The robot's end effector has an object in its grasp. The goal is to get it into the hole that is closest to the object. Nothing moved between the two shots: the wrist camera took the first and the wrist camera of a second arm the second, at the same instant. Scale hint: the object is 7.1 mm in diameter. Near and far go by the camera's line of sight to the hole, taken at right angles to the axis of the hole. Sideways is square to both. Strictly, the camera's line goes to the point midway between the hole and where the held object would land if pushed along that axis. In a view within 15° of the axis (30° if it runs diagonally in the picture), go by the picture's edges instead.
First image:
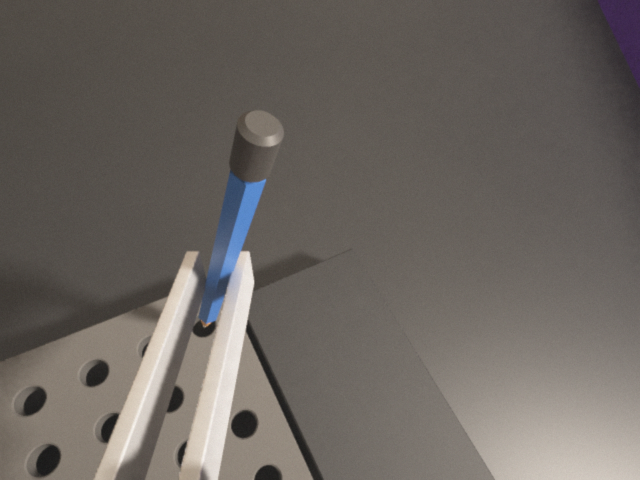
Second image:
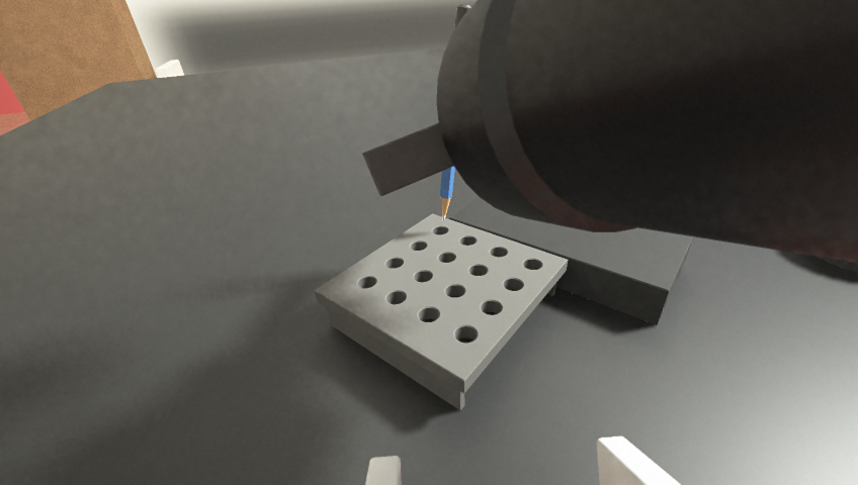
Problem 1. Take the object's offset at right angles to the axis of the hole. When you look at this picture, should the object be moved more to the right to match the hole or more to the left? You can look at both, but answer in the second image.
left
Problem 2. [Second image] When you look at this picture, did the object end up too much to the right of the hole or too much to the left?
right
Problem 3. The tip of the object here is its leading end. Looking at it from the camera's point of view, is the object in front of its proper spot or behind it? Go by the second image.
front
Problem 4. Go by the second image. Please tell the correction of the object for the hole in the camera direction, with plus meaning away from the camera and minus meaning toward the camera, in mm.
+1.8 mm
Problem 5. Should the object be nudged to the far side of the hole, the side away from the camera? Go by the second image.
Yes
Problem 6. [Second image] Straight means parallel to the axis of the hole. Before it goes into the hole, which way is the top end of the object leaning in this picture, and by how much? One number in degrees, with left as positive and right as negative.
-7°
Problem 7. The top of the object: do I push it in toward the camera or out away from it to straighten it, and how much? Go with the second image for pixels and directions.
In toward the camera, 3 degrees
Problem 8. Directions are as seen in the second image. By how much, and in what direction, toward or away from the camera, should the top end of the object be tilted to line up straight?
3° toward the camera
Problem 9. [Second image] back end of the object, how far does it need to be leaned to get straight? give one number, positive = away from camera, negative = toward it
-3°
